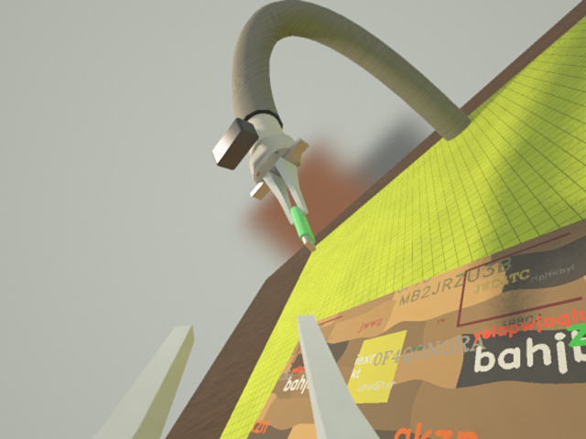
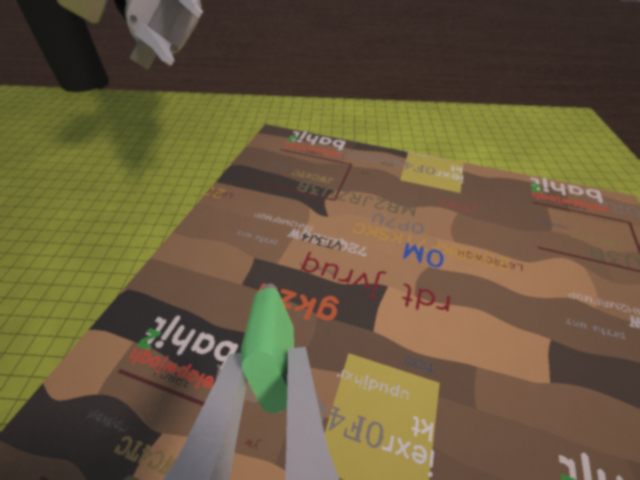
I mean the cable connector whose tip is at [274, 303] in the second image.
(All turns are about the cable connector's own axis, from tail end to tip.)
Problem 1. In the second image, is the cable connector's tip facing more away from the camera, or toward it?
Away
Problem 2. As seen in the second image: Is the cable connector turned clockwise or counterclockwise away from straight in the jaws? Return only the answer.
Counterclockwise
